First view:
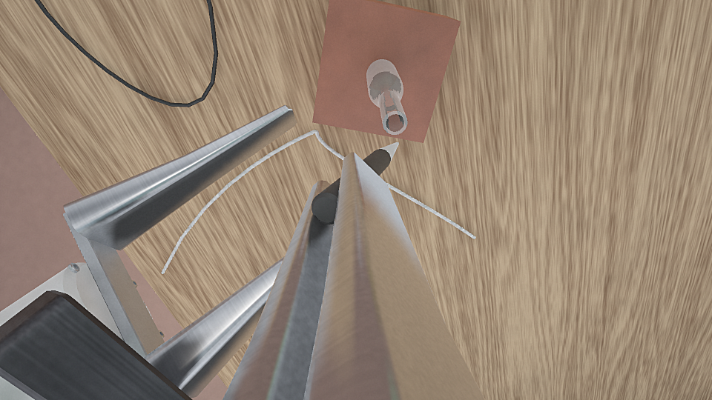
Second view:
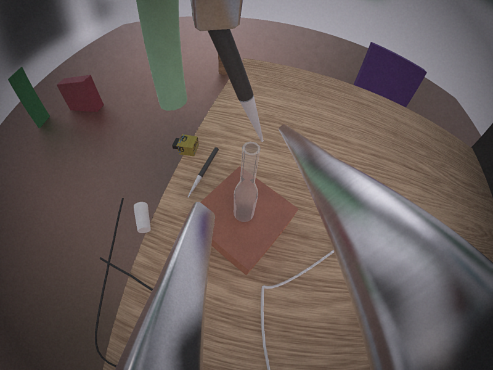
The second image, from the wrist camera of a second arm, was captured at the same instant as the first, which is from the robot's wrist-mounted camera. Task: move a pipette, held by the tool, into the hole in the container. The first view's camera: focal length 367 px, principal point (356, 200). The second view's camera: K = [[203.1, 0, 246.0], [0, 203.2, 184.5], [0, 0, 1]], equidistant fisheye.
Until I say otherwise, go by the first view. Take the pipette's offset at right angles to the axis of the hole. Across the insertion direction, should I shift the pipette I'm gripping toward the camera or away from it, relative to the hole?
I should shift it toward the camera.
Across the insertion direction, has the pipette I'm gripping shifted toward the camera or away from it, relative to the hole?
It has shifted away from the camera.
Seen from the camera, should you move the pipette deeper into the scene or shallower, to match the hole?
Shallower
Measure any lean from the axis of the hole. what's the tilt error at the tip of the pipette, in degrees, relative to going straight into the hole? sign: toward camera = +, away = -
-17°
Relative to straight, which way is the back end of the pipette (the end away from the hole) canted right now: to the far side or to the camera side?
Camera side
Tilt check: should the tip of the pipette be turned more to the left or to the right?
left
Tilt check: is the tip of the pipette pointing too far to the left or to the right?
right
